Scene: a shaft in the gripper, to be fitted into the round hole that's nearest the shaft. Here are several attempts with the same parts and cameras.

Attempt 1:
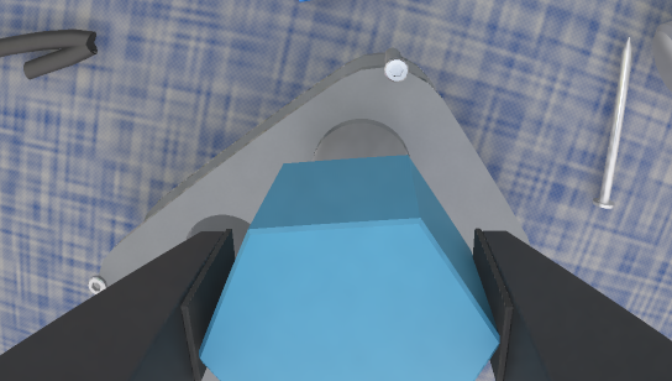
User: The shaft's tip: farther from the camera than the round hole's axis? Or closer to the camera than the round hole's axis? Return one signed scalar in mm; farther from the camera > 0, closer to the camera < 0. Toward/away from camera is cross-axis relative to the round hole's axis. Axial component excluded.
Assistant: 0.0
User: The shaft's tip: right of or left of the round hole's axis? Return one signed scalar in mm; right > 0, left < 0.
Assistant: 0.0
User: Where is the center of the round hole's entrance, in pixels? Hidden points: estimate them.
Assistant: (361, 166)
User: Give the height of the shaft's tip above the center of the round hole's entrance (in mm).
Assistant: 2.9 mm

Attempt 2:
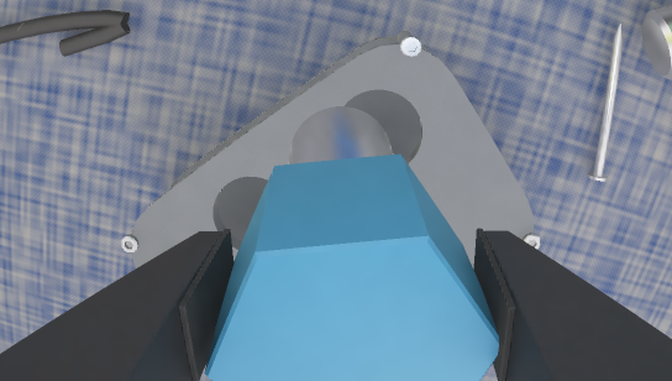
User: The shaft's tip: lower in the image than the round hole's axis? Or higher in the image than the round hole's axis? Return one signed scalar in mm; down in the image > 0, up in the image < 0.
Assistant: -0.1
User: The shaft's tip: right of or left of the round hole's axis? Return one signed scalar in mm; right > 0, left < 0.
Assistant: -9.4
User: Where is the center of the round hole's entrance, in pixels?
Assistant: (378, 133)
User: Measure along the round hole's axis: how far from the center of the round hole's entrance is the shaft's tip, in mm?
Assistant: Can't tell exactly when looking along the axis: probably 16 to 33 mm. A side view would help.

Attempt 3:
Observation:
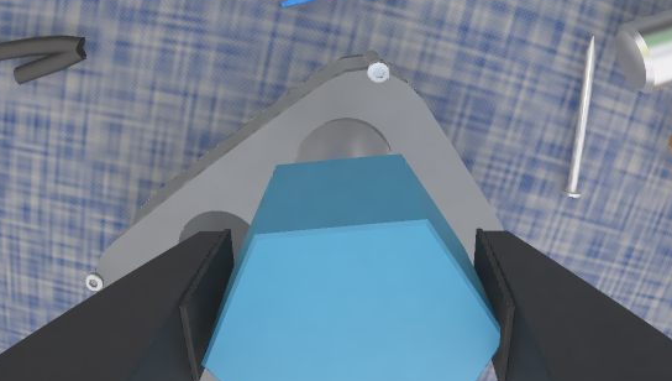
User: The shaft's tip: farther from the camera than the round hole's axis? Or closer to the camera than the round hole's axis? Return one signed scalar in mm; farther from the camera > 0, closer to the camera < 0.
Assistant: -2.6
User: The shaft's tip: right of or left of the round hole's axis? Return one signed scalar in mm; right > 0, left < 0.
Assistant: -1.0
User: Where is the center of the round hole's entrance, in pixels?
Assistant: (346, 162)
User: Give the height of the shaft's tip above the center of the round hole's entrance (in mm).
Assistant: 13.3 mm
